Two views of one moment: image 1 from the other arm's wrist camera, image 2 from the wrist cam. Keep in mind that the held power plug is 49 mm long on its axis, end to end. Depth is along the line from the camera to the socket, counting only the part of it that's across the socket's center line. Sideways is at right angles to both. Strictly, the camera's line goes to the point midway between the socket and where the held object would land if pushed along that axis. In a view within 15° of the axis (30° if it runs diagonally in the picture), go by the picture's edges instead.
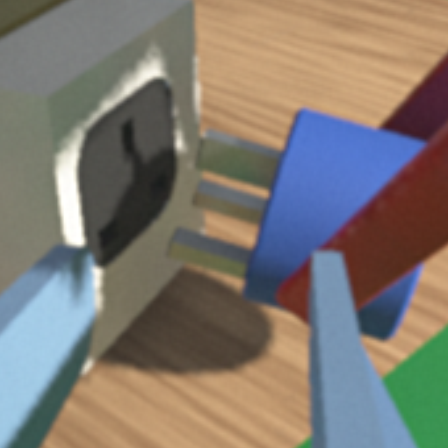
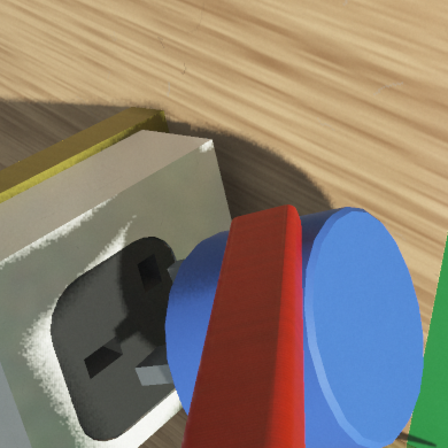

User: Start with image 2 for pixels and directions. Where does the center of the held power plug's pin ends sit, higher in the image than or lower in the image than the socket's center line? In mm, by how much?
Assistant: higher, 1.3 mm
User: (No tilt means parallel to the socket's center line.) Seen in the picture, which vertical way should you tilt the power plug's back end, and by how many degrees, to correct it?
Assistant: Down, 19.4°
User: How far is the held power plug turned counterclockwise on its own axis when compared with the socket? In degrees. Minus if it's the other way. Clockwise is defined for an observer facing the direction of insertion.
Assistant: -3.6
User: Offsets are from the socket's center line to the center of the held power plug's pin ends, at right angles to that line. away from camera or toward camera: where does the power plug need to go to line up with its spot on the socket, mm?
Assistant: away from camera, 1.7 mm
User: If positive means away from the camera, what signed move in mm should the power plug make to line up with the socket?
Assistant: +1.7 mm
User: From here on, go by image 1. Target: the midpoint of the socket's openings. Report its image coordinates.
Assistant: x=131, y=171
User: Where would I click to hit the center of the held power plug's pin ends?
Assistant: x=192, y=178
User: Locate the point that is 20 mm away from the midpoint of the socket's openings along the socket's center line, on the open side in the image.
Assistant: x=213, y=189
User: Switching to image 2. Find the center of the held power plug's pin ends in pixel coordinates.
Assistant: x=169, y=345
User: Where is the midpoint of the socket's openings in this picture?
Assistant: x=130, y=337
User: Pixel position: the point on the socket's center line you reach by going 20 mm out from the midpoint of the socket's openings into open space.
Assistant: x=191, y=361
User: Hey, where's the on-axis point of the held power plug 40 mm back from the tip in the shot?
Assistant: x=330, y=326
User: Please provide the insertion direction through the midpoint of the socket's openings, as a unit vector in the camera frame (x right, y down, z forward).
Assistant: [-0.77, -0.07, 0.63]
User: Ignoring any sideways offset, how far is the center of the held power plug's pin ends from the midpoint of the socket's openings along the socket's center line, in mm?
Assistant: 14.0 mm
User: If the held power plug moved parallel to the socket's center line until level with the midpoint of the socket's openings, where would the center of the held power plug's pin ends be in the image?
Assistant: x=127, y=329
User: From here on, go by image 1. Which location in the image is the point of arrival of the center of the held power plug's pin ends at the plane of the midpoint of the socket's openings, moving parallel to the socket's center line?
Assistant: x=136, y=166
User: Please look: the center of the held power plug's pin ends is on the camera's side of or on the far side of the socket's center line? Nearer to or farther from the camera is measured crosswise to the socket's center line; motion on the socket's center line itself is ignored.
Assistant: far side
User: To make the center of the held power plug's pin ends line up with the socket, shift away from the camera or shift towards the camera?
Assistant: towards
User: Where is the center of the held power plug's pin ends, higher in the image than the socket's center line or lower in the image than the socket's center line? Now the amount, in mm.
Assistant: higher, 1.3 mm
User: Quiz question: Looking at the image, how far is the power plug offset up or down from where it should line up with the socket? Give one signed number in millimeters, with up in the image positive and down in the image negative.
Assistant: +1.3 mm
